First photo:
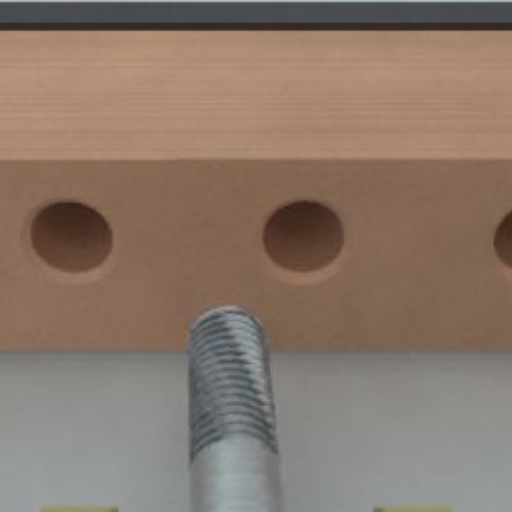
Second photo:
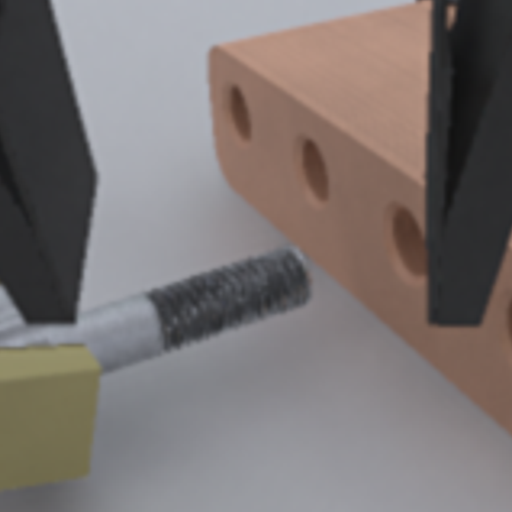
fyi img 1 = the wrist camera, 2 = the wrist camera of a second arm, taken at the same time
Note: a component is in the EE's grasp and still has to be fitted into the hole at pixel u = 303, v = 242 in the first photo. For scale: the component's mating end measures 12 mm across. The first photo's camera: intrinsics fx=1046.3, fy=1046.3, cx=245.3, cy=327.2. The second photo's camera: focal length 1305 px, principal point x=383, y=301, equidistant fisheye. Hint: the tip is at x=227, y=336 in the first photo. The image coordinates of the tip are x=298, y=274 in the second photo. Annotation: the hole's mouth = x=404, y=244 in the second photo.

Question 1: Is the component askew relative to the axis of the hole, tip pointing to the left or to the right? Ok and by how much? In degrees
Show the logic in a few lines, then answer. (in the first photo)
Tip at x=227, y=336
30 mm back along its center line: x=235, y=471
If it were straight, that would be at x=223, y=471
The difference has a component of 11.3 px to the right
At about 7.85 px/mm, that's 11.3 / 7.85 = 1.4 mm
Its back end leans asin(1.4 / 30) = 3° that way, so its tip points to the left
Answer: 3° left

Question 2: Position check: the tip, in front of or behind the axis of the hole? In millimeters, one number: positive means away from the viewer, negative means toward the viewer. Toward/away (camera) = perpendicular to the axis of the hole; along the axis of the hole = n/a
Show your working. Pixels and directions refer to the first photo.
The first photo: tip at x=227, y=336, hole at x=303, y=242
The second photo: tip at x=298, y=274, hole at x=404, y=244
Let g be the gap along the axis, d the offset away from the first photo's camera, and s the offset to the right in the first photo
s ≈ -12.4 mm
In the first photo it looks 13.0 mm out along the axis: 0.5 g + 0.86 d + 0.06 s = 13.0
In the second photo it looks 20.6 mm out along the axis: 0.9 g + 0.22 d - 0.39 s = 20.6
Solving: g = 15.9 mm, d = 6.8 mm
Answer: 6.8

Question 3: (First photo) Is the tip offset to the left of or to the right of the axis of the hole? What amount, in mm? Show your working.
Tip at x=227, y=336, hole at x=303, y=242
Gap along the axis ≈ 16.0 mm
Pushed straight in, it lands at x=228, y=280
Its miss has a component of 76.8 px to the left
Scale that way ≈ 6.19 px/mm
Offset = 76.8 / 6.19 = 12.4 mm
Answer: 12.4 mm left
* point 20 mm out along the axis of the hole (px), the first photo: x=310, y=311
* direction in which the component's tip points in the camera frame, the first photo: [-0.05, -0.56, 0.82]
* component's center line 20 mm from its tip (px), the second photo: x=201, y=306
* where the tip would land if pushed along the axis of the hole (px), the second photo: x=372, y=252
